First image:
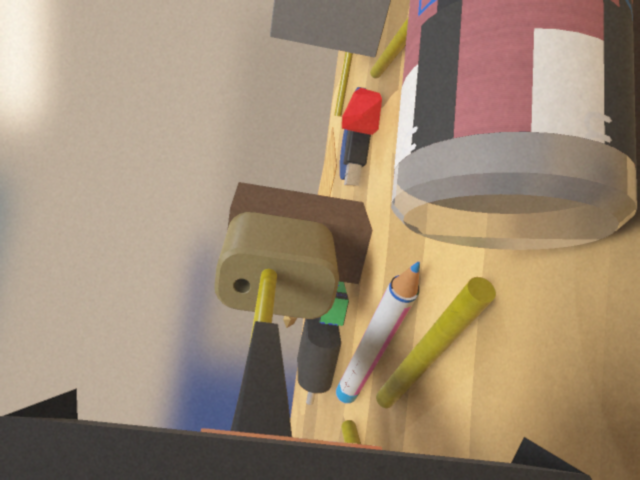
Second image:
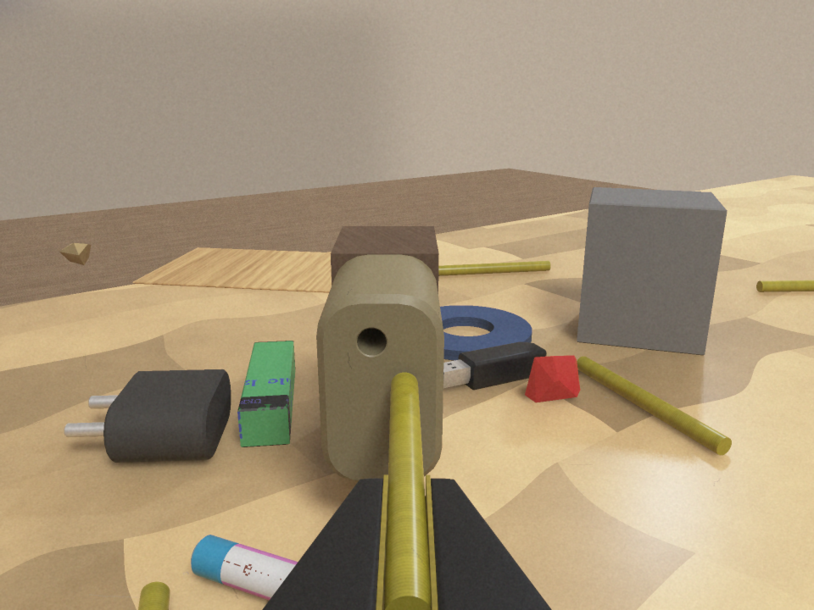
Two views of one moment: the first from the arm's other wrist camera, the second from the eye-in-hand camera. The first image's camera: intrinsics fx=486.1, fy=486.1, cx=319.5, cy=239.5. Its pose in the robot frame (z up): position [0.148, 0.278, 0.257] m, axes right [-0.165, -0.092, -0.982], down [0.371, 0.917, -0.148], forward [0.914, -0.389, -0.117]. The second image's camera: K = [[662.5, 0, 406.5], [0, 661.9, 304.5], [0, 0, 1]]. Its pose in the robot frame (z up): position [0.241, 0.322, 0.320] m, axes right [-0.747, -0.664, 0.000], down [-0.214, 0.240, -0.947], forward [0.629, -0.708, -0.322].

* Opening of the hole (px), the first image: (242, 286)
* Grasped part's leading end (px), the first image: (269, 275)
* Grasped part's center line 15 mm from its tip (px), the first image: (266, 295)
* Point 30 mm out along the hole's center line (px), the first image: (233, 330)
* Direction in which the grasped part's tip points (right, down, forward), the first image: [-0.03, -0.43, 0.90]
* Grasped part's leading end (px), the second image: (404, 384)
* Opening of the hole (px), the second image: (371, 342)
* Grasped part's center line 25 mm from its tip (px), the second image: (405, 438)
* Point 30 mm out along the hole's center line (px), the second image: (363, 402)
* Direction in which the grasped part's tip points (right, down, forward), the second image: [-0.01, -0.31, 0.95]
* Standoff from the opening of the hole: 1.5 mm
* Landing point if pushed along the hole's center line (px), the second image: (404, 382)
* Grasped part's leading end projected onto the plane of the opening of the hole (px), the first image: (269, 273)
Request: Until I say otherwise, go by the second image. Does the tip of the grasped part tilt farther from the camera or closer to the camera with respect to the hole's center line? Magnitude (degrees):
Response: 1° farther
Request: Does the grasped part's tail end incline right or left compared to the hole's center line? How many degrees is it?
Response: 1° right
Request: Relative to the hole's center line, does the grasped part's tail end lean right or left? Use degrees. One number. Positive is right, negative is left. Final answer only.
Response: 1
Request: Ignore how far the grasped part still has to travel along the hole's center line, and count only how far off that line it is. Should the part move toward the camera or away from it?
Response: toward
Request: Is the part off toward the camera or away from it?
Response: away
